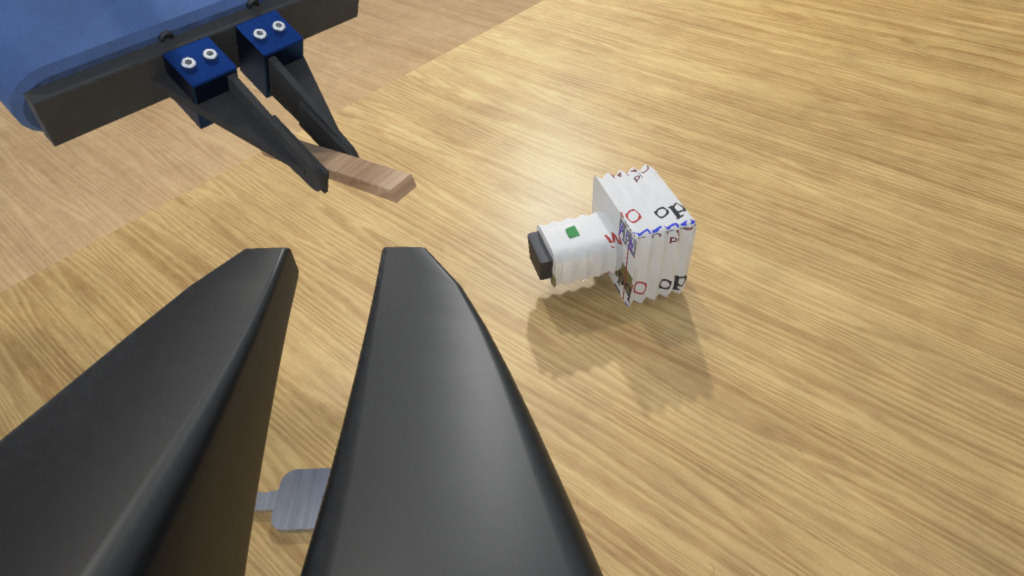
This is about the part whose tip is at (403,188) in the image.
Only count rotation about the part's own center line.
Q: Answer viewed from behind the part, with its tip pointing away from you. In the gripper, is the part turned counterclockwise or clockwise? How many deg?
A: 7° clockwise
